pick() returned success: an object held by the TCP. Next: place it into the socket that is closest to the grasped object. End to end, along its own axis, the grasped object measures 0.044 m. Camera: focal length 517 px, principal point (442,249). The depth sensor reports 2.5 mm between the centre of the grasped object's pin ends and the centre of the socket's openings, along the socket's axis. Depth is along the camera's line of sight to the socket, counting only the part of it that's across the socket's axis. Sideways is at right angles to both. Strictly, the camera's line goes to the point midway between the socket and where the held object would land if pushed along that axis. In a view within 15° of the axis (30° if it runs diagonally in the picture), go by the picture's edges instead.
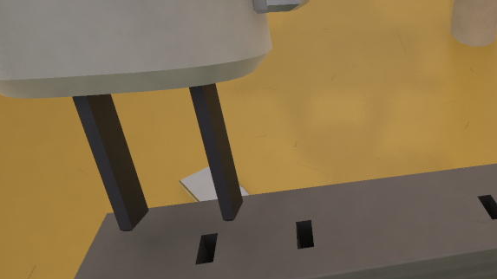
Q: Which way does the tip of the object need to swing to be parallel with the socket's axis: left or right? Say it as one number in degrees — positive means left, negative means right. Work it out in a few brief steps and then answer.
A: Tip at (185,217)
20 mm back along its center line: (140,62)
If it were straight, that would be at (133,68)
The difference has a component of 7.1 px right
At about 9.63 px/mm, that's 7.1 / 9.63 = 0.7 mm
Its rear end leans asin(0.7 / 20) = 2° that way, so its tip points left
So: -2
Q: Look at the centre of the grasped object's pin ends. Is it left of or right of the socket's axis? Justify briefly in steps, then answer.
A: Tip at (185,217), socket at (256,240)
Gap along the axis ≈ 2.5 mm
Pushed straight in, it lands at (190,232)
Its miss has a component of 60.6 px left
Scale that way ≈ 7.86 px/mm
Offset = 60.6 / 7.86 = 7.7 mm
So: left
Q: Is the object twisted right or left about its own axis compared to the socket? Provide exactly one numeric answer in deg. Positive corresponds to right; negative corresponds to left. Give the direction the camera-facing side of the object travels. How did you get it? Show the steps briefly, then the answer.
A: Across its tip, its midline runs from (130,223) to (239,212)
Matched to the socket, that would run from (128,225) to (240,210)
So it's rolled about 5° left
So: -5
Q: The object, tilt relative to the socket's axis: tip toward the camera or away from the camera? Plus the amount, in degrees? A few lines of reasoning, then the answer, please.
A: Tip at (185,217)
20 mm back along its center line: (140,62)
If it were straight, that would be at (133,68)
The difference has a component of 6.3 px away from the camera
At about 2.22 px/mm, that's 6.3 / 2.22 = 2.8 mm
Its rear end leans asin(2.8 / 20) = 8° that way, so its tip points toward the camera
So: 8° toward
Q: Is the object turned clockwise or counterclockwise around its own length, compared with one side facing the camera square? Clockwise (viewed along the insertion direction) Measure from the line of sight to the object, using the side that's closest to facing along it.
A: clockwise
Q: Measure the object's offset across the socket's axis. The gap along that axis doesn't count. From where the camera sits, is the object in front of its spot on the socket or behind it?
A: behind
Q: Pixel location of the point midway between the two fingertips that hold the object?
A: (125,18)
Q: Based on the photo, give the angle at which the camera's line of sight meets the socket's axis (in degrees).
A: 58
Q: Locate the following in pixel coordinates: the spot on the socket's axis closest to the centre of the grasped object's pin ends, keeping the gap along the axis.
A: (252,225)
